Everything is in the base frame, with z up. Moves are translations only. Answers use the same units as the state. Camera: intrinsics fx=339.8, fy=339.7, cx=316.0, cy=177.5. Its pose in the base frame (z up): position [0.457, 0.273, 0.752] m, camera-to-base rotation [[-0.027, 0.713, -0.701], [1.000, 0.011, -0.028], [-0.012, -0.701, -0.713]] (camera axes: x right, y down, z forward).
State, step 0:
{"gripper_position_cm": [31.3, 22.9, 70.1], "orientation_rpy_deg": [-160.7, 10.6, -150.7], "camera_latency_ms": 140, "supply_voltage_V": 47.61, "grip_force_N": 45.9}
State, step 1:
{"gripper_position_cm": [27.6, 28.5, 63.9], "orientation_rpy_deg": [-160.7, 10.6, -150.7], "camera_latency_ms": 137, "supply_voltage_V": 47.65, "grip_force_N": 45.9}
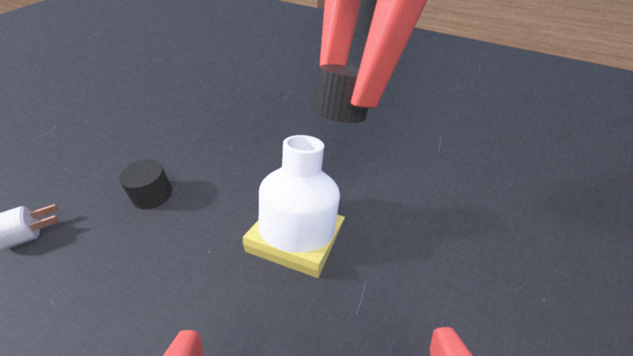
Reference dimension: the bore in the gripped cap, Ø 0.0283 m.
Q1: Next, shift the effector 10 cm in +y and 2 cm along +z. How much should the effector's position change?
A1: [0.0, 10.0, 2.0]
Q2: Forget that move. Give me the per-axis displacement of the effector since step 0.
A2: [-3.7, 5.6, -6.2]
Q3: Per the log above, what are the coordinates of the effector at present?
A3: [27.6, 28.5, 63.9]
